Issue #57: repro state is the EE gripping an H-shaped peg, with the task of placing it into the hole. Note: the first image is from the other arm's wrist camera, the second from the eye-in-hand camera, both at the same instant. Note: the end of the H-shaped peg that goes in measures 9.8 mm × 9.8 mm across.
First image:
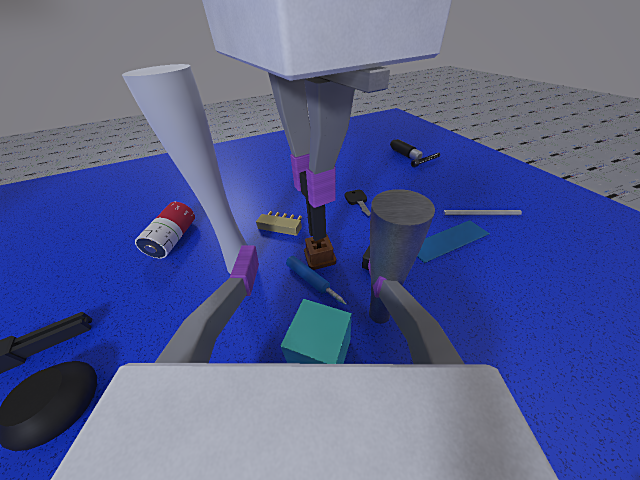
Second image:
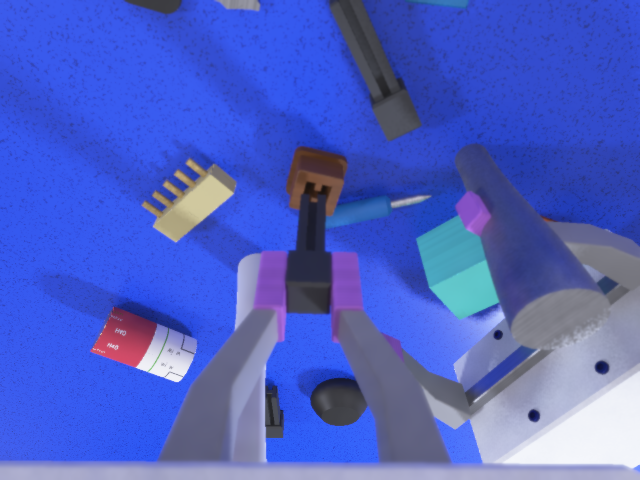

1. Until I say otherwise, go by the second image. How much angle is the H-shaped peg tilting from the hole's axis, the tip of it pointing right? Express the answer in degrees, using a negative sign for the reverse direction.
+1
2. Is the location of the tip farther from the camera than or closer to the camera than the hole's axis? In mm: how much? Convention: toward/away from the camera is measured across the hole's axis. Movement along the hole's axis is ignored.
0 mm
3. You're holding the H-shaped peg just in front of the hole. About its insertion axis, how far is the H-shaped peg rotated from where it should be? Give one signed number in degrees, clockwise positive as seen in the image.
-13°
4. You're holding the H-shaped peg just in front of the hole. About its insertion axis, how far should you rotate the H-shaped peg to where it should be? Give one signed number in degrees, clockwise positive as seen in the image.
+13°
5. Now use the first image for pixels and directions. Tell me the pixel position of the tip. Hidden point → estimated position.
[317, 236]
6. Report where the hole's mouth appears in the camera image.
[318, 243]
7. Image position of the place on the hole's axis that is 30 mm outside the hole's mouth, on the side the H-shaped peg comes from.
[316, 213]
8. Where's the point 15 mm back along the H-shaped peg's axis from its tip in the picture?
[316, 220]
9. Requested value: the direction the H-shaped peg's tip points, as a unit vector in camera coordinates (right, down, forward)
[0.05, 0.75, 0.66]
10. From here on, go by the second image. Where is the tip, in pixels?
[313, 204]
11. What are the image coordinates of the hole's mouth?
[316, 194]
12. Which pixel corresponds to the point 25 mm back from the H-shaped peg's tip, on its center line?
[311, 244]
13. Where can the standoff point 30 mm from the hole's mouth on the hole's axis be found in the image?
[315, 242]
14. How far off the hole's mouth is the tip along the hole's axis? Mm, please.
7 mm
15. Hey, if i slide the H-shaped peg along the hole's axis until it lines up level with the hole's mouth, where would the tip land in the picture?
[313, 194]
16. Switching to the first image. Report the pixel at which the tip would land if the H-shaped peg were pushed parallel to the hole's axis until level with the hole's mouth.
[318, 242]
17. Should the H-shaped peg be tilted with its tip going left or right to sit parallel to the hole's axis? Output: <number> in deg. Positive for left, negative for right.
-1
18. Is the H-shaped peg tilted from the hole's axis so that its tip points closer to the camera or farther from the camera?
closer
